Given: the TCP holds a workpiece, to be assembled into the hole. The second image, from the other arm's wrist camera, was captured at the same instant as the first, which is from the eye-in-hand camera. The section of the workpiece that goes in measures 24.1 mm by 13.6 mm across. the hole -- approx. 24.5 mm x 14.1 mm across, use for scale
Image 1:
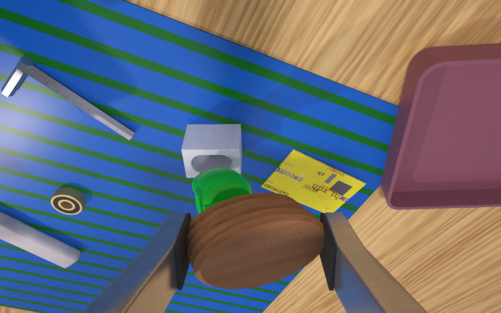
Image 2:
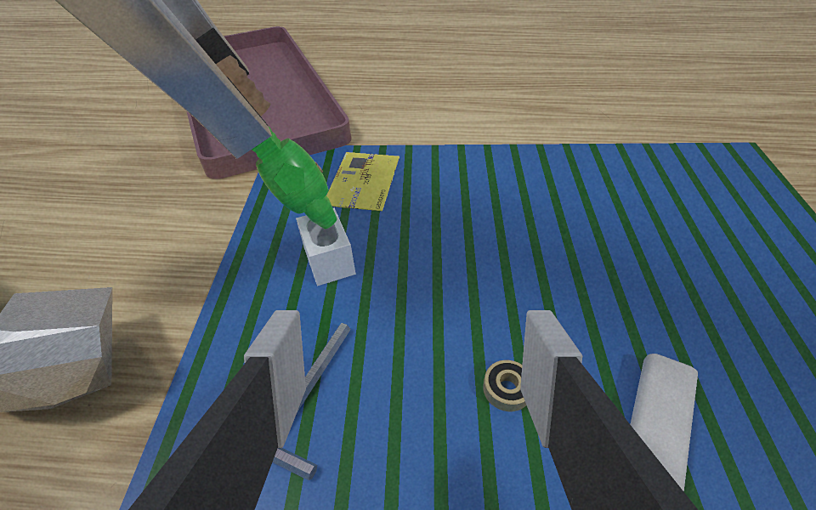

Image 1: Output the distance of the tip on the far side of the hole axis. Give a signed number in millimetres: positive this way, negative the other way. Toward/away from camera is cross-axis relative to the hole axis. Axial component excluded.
5.0
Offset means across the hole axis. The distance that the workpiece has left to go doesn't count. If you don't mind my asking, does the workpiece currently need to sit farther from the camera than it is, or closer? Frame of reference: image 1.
closer
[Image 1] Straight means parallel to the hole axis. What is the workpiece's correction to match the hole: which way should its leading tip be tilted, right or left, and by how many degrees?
Right, 16.0 degrees
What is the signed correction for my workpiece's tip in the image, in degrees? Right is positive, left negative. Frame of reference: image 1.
16.0°
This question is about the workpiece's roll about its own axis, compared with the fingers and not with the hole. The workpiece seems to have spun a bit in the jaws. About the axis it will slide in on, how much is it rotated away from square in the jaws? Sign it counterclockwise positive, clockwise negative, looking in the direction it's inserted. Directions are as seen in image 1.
4.7°
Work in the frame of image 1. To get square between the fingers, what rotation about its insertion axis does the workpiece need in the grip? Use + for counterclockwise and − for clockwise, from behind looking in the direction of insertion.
-4.7°
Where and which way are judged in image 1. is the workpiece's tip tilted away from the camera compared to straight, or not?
yes
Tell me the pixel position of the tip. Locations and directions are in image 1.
(209, 177)
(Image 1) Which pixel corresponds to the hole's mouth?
(212, 164)
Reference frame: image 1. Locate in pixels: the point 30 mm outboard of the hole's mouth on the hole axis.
(206, 202)
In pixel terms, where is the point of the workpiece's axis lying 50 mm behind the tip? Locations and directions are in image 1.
(234, 211)
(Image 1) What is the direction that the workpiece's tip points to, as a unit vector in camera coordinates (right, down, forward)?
[-0.34, -0.26, 0.90]
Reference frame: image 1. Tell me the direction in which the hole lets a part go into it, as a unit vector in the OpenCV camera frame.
[0.01, -0.66, 0.75]
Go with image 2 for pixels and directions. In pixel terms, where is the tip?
(329, 221)
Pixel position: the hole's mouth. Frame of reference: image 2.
(322, 230)
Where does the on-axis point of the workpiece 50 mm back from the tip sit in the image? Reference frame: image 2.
(267, 145)
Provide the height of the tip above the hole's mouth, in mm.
6.3 mm
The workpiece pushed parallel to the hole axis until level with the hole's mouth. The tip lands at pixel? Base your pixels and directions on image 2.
(331, 229)
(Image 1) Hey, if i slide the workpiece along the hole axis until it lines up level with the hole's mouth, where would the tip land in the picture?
(210, 170)
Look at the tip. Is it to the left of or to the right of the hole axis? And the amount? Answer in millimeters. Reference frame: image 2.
Right, 5.0 mm
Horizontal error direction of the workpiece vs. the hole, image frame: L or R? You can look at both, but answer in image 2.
R
